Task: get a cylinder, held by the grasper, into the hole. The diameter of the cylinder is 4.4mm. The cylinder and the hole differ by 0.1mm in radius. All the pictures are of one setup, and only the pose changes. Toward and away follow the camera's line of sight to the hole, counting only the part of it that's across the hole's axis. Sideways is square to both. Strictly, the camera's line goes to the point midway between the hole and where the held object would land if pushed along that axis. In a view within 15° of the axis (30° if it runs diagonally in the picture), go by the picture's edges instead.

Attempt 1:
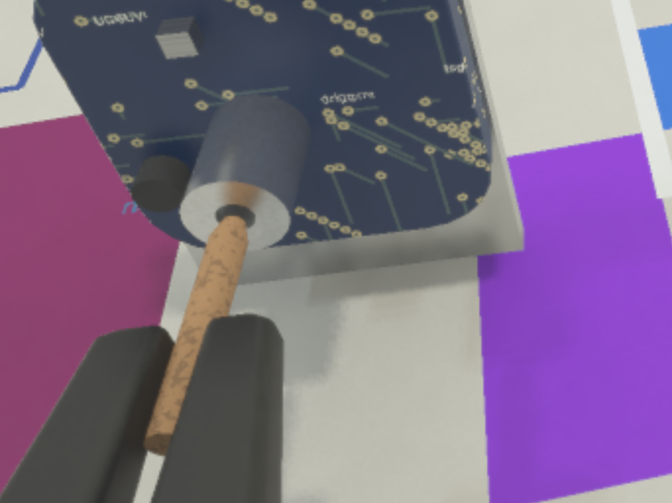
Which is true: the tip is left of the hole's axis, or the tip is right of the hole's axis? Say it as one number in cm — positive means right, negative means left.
0.0
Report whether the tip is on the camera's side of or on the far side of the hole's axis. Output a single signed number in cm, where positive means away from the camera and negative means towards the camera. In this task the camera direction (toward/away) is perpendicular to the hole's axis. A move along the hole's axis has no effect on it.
0.0

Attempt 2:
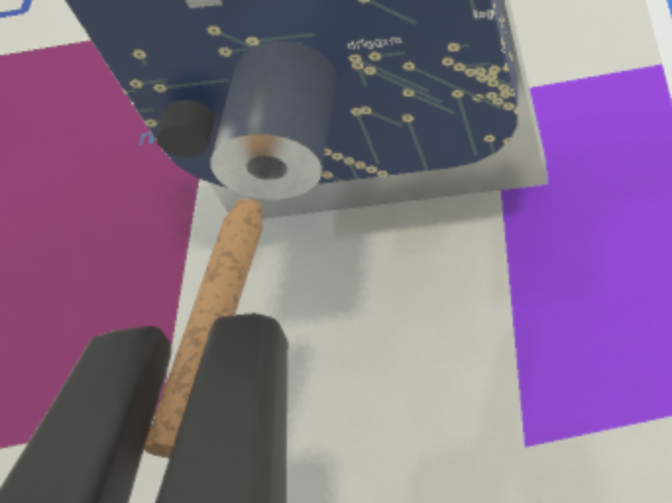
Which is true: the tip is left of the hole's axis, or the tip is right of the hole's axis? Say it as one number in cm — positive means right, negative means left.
-0.1
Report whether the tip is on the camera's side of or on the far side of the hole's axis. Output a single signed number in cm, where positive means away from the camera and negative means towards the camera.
0.3

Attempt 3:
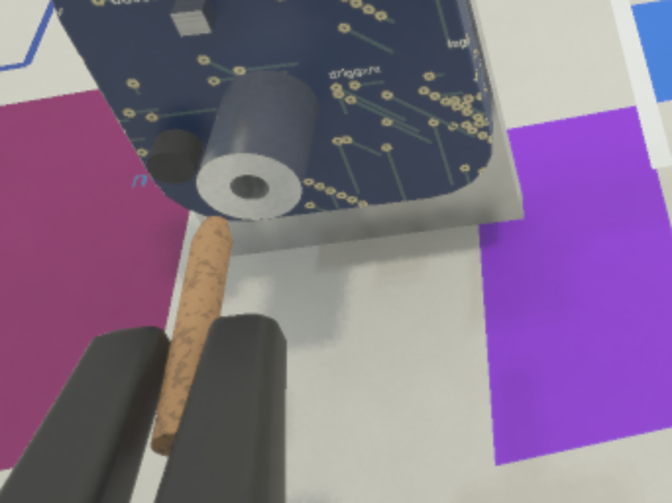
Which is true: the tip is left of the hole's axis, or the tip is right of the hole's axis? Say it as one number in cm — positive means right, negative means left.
-0.3
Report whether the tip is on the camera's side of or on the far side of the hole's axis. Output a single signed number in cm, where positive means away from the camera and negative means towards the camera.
-0.1

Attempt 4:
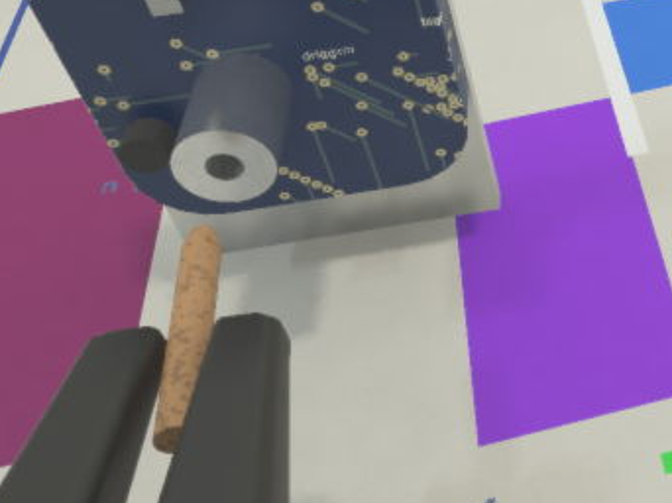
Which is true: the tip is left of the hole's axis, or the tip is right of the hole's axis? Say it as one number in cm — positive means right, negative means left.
0.0
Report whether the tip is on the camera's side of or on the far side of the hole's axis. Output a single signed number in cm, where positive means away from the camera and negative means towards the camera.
0.2

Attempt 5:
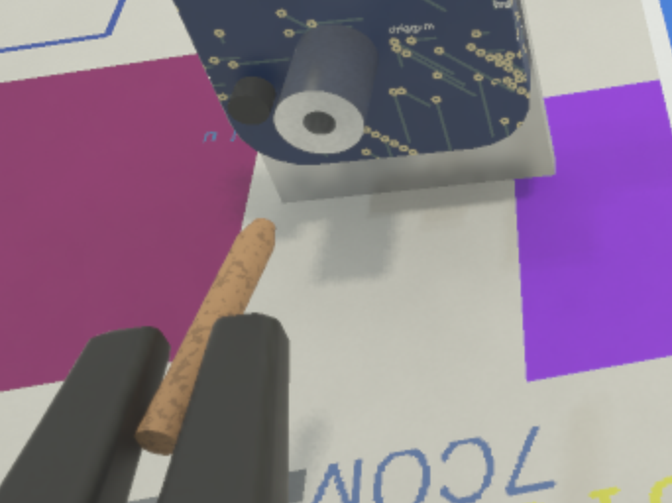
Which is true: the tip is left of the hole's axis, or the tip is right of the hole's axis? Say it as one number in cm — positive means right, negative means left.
-0.3
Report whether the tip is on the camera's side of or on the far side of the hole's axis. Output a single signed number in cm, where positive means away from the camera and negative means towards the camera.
-0.7

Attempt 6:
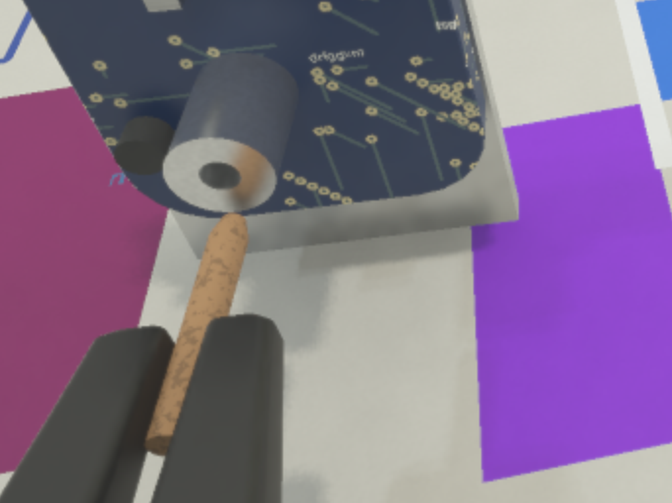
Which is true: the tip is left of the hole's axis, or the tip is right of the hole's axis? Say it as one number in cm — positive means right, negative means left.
0.3
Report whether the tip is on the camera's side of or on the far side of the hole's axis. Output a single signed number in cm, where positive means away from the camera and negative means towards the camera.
0.5

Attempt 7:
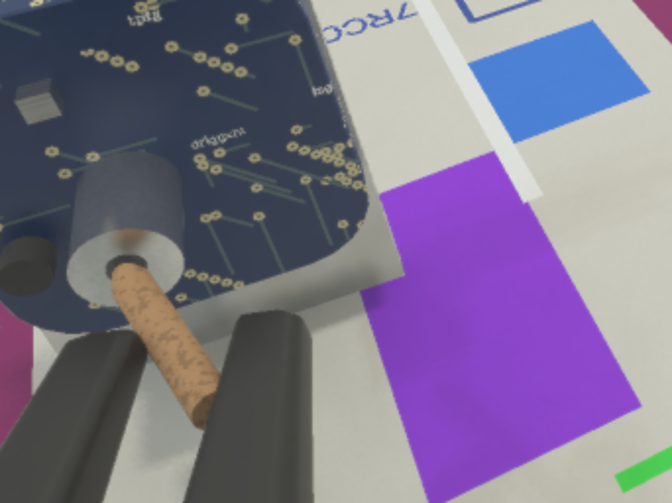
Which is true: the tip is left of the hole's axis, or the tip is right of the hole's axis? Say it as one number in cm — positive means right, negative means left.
0.0
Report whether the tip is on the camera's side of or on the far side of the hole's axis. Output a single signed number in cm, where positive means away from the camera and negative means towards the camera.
-0.2

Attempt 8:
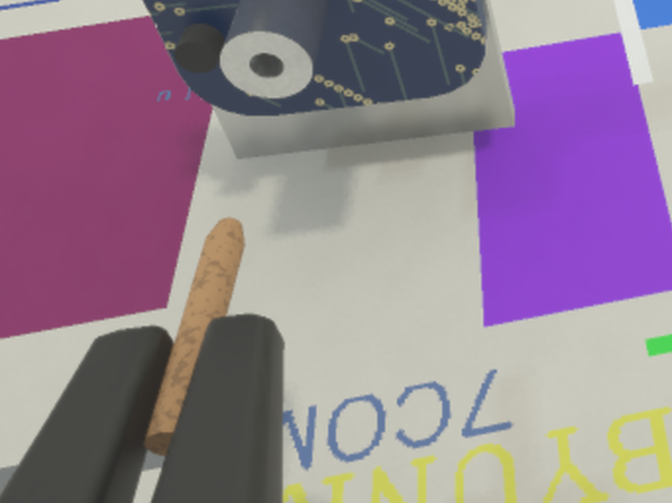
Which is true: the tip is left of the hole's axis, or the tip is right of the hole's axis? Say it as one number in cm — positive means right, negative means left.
0.1
